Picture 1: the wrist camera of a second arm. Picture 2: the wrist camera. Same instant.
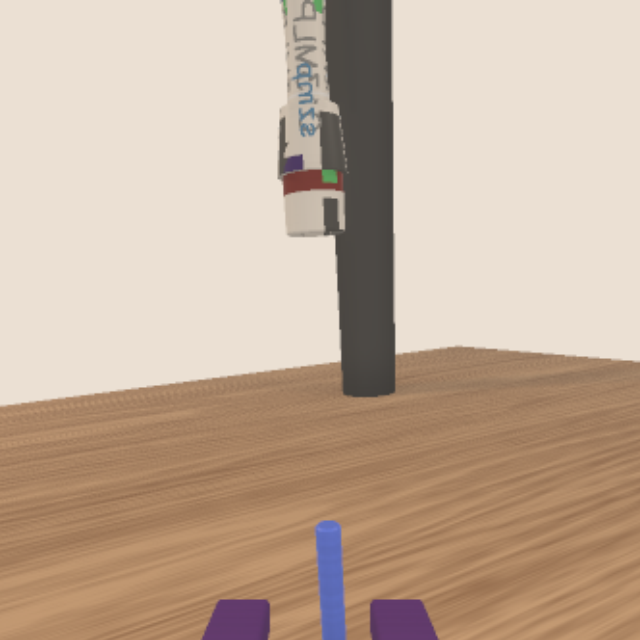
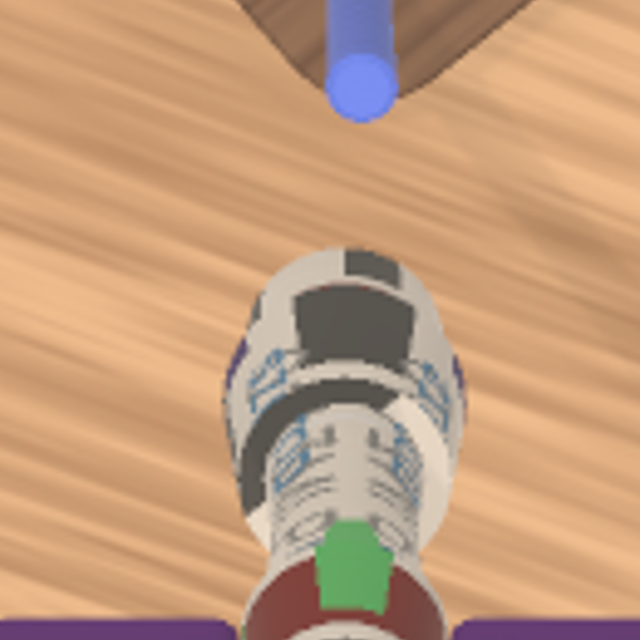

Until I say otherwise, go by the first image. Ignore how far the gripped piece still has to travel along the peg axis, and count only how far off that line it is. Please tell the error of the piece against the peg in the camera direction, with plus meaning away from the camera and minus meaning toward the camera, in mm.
+1 mm

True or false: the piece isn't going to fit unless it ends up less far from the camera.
True

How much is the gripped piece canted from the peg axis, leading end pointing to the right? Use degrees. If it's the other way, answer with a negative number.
0
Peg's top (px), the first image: (327, 524)
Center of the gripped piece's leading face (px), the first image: (315, 234)
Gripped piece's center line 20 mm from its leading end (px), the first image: (309, 113)
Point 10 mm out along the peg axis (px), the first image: (325, 481)
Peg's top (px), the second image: (361, 89)
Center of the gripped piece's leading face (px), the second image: (344, 340)
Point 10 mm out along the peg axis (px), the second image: (362, 121)
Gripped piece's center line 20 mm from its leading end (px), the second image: (344, 475)
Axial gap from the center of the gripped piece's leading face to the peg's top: 60 mm
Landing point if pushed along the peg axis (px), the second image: (344, 89)
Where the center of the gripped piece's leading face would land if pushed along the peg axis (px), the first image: (331, 522)

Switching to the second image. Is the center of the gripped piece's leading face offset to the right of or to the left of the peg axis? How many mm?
Left, 1 mm

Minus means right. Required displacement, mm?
-1 mm
